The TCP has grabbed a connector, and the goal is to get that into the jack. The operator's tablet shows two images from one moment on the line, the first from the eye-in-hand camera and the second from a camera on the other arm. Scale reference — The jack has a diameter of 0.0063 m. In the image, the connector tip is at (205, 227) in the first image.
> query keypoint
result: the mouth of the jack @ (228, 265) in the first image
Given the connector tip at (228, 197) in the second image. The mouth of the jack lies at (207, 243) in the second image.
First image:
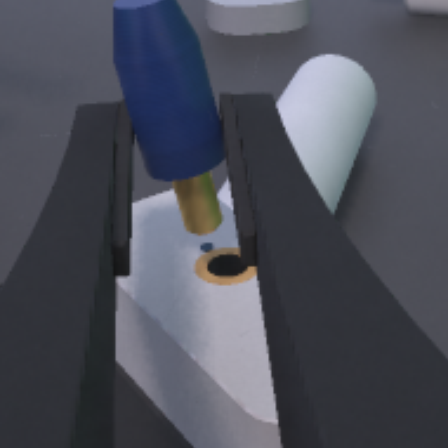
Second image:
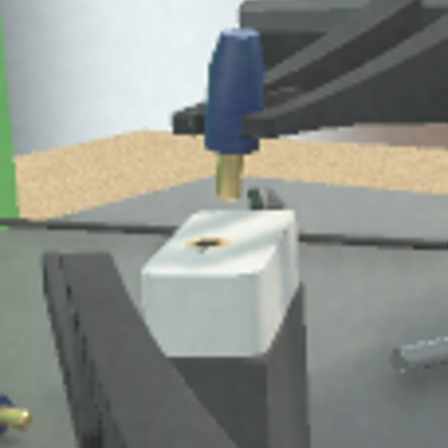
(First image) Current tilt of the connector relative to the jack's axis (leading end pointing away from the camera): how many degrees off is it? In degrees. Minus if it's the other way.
-2
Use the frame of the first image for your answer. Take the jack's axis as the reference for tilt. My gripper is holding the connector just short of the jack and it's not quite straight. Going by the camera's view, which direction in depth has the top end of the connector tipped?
Away from the camera
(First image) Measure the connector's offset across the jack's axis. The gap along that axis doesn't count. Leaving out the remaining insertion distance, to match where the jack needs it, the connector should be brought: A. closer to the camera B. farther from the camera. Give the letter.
B
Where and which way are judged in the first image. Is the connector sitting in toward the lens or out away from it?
in
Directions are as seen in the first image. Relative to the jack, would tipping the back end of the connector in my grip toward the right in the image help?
Yes
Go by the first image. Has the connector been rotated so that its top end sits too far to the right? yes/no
no
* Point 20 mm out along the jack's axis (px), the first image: (221, 146)
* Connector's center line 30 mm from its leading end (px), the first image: (151, 31)
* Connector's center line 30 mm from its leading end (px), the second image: (237, 55)
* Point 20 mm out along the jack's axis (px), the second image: (202, 149)
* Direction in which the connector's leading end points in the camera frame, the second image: [-0.03, 0.92, 0.40]
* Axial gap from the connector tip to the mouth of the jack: 9.3 mm
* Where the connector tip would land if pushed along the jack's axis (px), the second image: (230, 240)
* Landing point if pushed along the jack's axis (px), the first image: (209, 282)
